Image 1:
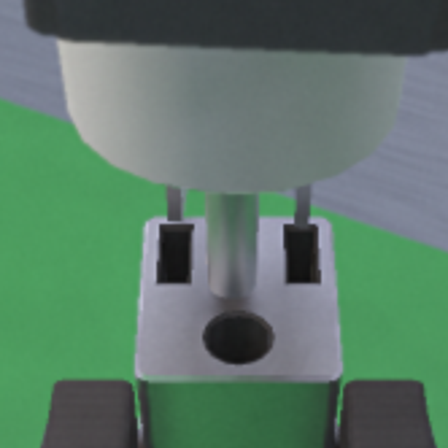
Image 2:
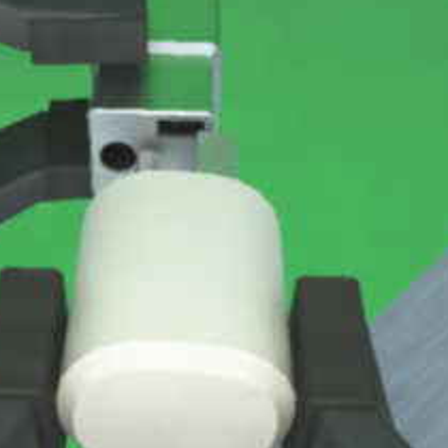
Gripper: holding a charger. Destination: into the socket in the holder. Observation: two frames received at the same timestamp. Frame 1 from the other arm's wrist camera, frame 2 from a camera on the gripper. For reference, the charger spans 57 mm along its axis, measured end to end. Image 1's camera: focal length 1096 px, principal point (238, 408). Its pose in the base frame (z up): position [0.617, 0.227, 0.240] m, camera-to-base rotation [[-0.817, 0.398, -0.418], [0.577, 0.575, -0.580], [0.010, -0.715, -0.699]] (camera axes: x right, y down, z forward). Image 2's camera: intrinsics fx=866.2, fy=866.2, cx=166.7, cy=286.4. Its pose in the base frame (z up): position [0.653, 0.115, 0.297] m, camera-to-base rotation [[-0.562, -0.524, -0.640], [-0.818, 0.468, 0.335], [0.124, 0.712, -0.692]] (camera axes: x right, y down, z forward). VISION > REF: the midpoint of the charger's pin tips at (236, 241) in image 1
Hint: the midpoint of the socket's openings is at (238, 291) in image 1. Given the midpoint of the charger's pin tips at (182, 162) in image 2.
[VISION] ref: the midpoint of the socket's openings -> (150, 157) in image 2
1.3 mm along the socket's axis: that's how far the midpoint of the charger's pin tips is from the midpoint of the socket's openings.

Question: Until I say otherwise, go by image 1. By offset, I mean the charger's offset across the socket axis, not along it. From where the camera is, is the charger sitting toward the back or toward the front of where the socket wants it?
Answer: back
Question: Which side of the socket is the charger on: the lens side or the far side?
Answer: the far side
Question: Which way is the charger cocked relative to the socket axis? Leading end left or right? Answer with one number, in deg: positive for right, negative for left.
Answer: 0
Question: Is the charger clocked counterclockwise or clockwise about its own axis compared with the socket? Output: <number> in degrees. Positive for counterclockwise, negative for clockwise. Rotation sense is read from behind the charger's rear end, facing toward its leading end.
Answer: -4
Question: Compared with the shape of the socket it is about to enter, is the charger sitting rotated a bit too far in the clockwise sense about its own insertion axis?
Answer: Yes
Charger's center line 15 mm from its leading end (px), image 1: (236, 119)
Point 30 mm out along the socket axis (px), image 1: (238, 19)
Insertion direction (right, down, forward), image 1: [0.00, 0.60, 0.80]
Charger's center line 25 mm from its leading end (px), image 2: (179, 259)
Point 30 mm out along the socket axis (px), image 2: (142, 276)
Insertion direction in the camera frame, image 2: [0.03, -0.71, 0.70]
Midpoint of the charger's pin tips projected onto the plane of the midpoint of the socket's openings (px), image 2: (182, 158)
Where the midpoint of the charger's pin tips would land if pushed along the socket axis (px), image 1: (236, 250)
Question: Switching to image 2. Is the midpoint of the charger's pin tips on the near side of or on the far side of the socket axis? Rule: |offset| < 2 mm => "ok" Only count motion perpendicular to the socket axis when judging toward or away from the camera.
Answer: ok
